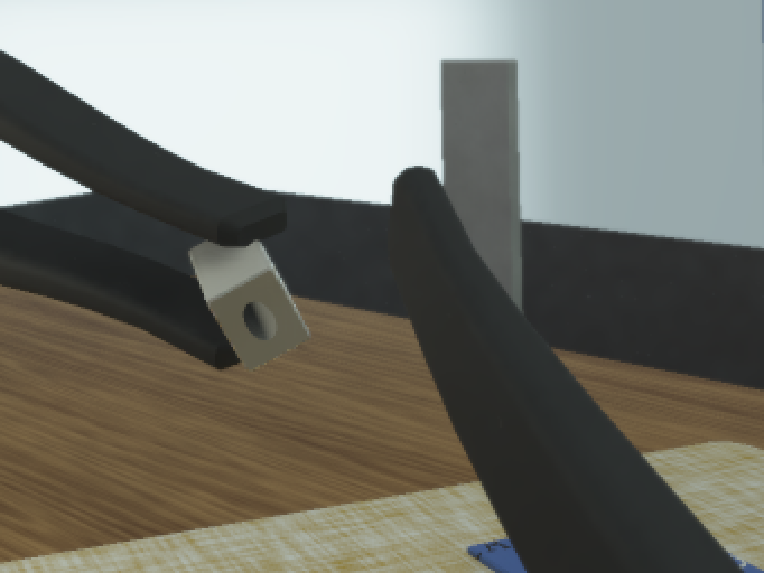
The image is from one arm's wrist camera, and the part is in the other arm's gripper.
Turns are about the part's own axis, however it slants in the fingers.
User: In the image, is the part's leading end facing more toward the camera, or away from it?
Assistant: Toward
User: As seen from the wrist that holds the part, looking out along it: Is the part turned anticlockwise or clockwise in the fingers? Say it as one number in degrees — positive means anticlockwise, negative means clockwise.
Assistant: -29
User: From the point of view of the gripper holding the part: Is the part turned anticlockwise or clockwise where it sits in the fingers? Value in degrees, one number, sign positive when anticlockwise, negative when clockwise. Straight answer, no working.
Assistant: -29
